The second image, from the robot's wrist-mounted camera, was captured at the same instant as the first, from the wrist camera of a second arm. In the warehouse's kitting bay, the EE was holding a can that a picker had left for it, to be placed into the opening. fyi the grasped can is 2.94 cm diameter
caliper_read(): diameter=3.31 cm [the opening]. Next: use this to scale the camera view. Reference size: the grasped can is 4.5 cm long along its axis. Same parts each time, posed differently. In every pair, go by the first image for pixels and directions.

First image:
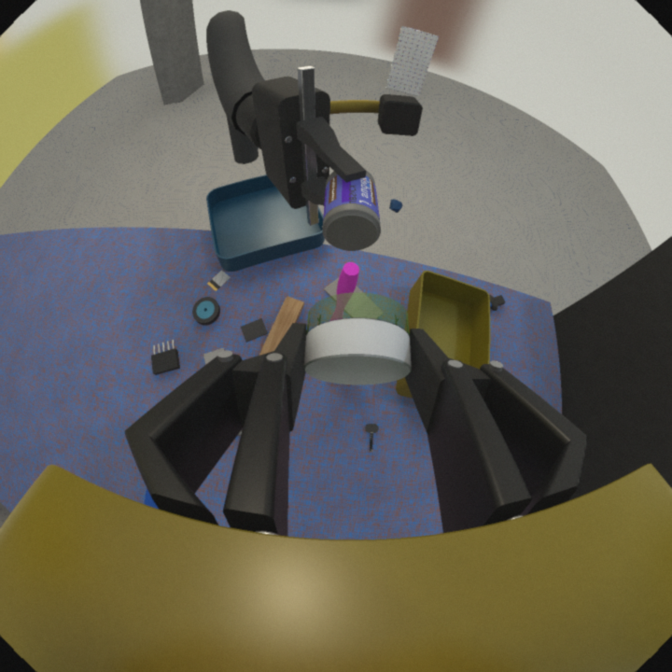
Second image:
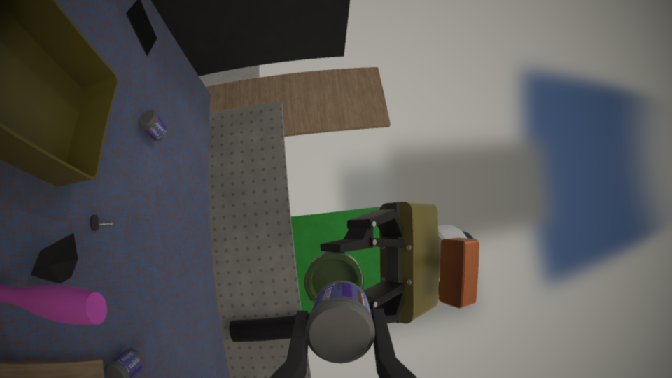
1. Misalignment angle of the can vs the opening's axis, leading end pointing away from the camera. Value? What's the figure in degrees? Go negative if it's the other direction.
-2

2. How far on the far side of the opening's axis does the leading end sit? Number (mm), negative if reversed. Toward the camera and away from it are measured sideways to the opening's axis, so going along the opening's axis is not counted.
-5

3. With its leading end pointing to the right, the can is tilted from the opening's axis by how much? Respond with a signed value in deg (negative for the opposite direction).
1

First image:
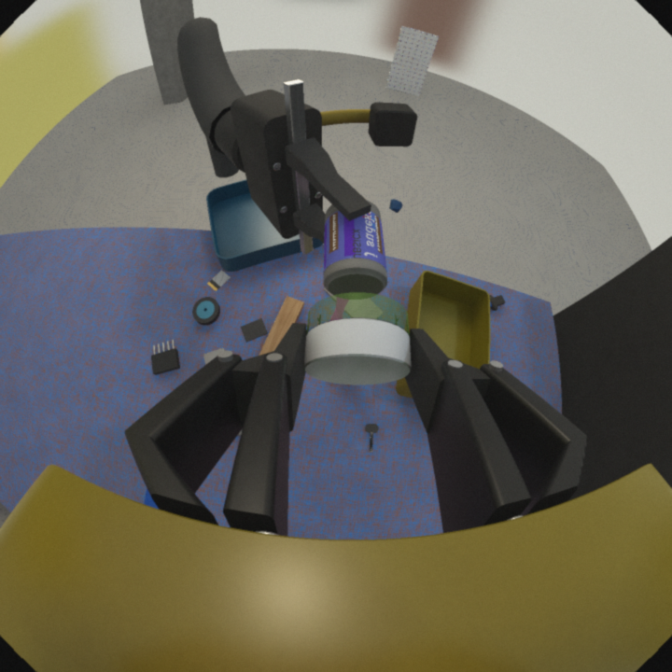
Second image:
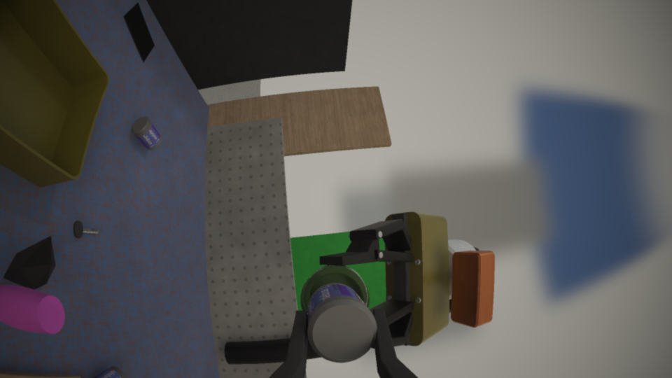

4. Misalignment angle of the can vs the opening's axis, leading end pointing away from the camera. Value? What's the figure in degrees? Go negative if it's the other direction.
6

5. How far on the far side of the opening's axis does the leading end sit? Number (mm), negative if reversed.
0

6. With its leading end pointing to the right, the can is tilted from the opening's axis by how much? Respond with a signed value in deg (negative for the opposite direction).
2

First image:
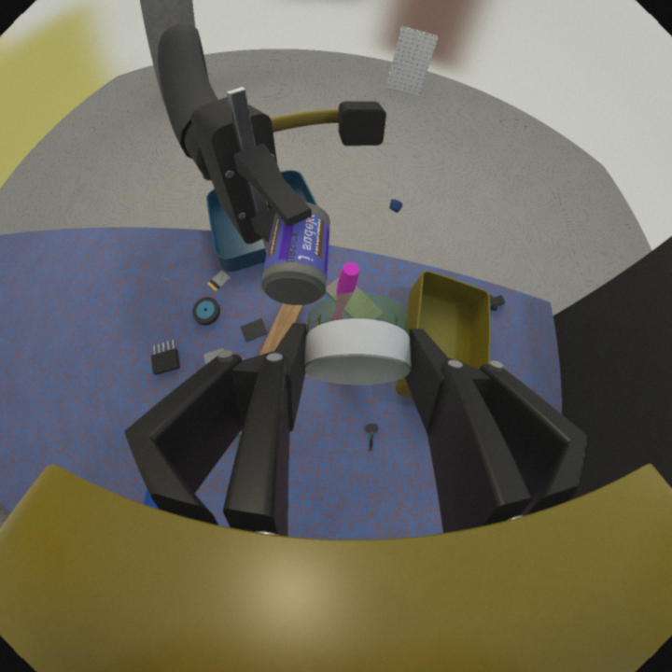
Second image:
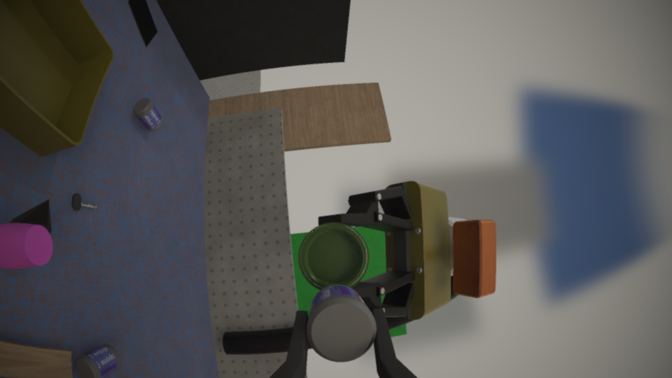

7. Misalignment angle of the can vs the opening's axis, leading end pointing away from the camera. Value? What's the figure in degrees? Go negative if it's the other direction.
3

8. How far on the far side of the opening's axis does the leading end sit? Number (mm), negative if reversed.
0

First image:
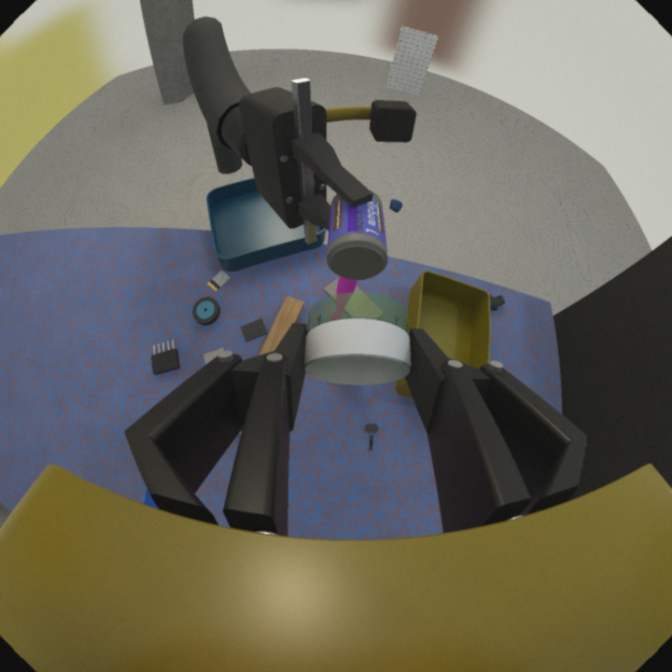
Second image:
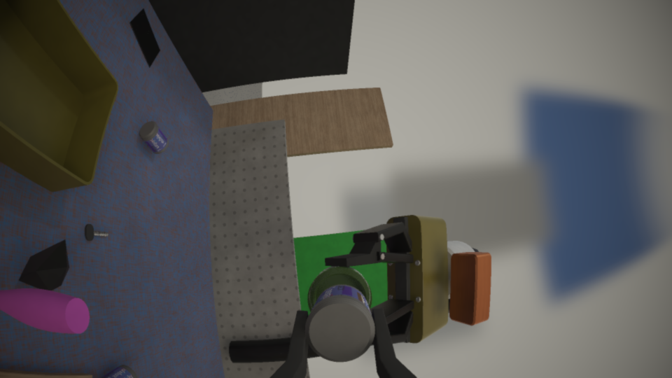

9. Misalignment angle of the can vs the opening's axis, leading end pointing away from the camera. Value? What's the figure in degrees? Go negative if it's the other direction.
-1

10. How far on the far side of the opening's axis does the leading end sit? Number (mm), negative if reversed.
-1

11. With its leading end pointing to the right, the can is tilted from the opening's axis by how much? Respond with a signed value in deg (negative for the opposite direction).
0

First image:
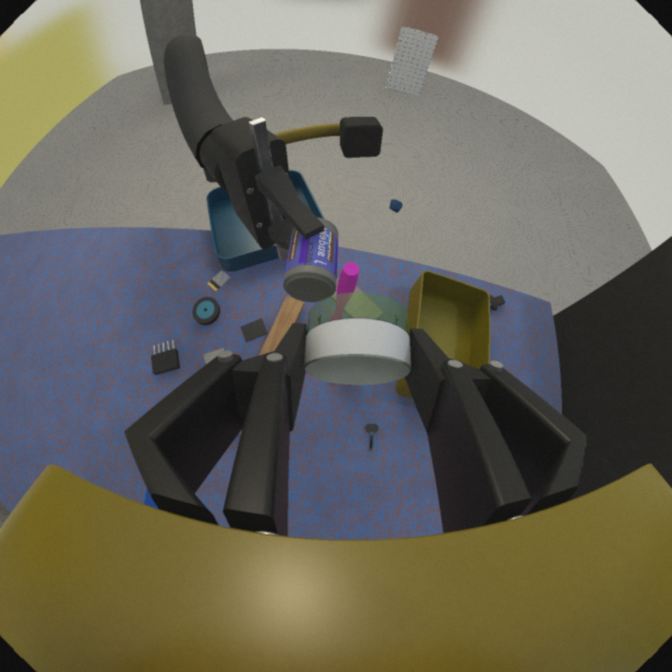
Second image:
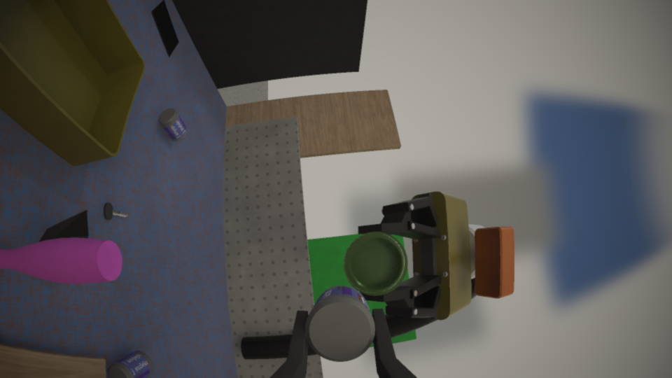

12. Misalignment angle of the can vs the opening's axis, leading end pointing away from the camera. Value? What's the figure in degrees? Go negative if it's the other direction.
0

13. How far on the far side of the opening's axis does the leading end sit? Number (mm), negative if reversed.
24

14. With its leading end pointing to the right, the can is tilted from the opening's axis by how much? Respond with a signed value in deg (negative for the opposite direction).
0

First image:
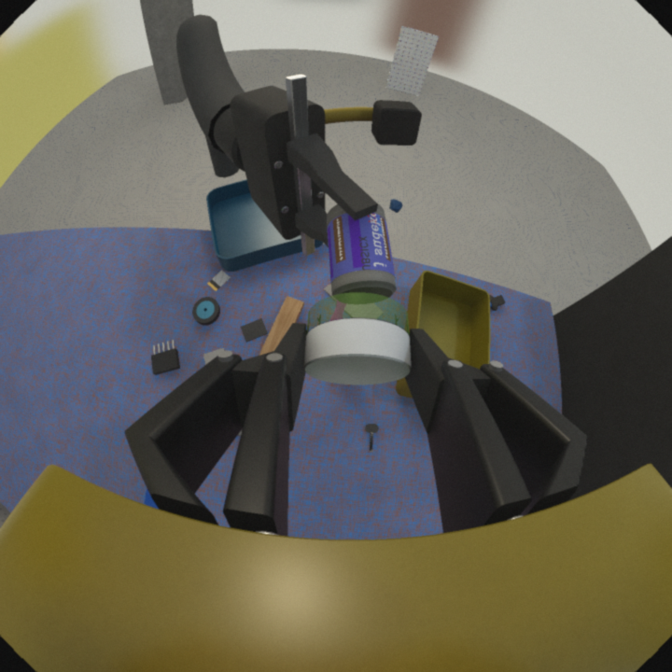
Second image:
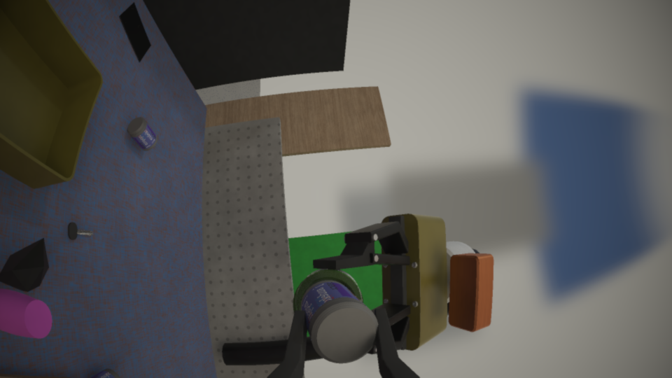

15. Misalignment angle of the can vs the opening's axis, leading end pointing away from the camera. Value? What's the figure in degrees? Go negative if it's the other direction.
14

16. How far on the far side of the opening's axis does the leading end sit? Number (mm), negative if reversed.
1

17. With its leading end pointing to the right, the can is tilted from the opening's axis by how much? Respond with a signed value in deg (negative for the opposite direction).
5
